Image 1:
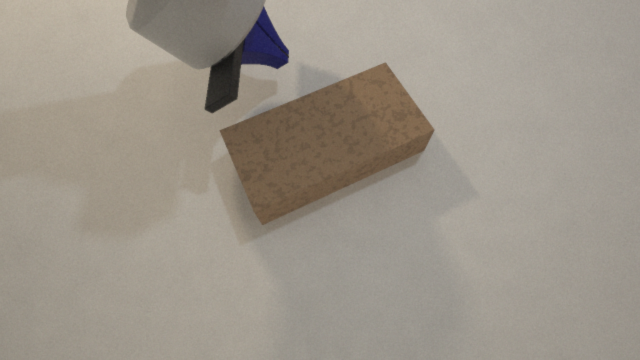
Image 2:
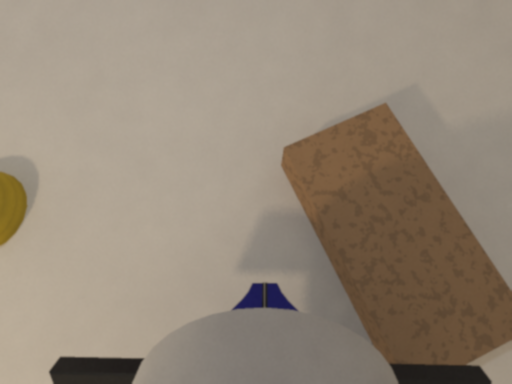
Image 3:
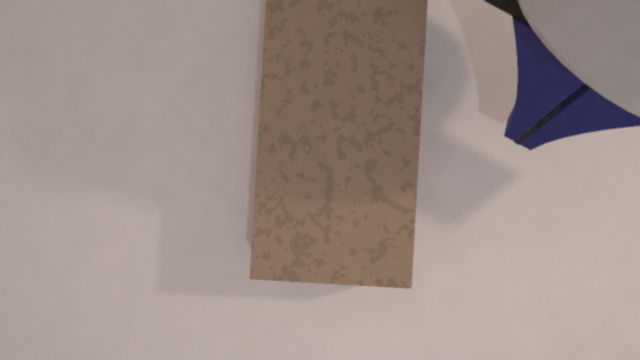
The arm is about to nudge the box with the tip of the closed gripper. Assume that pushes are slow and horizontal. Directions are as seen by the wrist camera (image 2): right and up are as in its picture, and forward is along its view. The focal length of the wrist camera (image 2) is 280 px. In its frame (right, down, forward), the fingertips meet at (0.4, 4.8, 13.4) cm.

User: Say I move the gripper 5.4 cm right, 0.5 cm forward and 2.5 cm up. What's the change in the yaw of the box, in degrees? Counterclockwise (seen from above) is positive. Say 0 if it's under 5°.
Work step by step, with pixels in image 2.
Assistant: The push goes from (264, 291) to (372, 237).
In image 2, it goes mostly right.
The center of mass is at (385, 232). Projected to the push's height, it's at (392, 230).
The push's line passes through the center of mass.
Pushing right, through the center of mass, slides it with almost no turn.
Answer: 0

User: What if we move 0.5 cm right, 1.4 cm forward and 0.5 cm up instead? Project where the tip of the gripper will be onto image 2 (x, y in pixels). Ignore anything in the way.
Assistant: (273, 272)

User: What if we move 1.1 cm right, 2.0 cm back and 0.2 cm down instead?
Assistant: (292, 313)

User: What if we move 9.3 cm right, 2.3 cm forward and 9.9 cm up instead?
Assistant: (428, 100)

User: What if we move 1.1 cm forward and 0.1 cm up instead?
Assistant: (264, 281)

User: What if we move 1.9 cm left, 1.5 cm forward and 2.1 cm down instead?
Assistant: (229, 321)

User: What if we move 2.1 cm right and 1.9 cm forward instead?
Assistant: (302, 279)
